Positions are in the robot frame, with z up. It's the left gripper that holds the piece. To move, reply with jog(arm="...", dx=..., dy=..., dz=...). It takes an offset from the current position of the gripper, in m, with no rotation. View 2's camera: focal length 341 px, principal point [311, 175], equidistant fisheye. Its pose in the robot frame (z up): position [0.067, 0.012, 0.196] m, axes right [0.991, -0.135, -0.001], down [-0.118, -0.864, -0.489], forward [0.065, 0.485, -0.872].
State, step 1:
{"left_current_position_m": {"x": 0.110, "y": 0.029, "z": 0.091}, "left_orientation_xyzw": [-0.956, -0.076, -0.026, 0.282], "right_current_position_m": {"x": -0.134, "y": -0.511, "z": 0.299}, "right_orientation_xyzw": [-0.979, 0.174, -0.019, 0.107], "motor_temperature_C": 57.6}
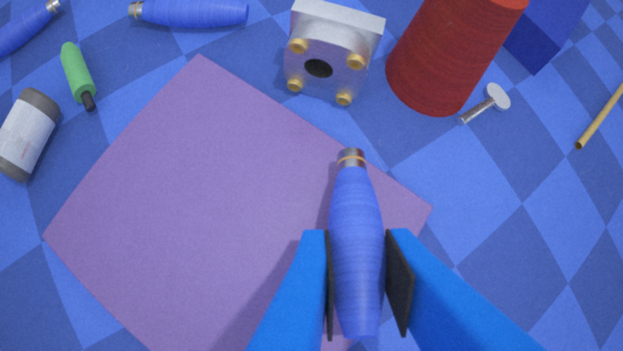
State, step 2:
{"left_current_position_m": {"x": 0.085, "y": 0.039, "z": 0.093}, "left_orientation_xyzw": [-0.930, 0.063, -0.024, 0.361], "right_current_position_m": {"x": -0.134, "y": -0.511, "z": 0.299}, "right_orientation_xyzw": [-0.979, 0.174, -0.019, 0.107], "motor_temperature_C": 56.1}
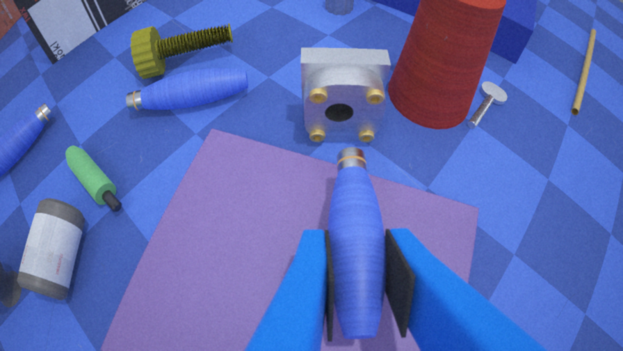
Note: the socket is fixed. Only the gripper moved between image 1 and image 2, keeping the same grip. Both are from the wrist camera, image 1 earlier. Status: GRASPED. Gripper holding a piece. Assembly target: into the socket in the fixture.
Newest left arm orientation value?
[-0.930, 0.063, -0.024, 0.361]

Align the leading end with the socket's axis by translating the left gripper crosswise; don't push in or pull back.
jog(arm="left", dx=-0.003, dy=0.000, dz=-0.002)

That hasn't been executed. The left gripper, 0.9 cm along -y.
jog(arm="left", dx=0.000, dy=-0.009, dz=0.000)
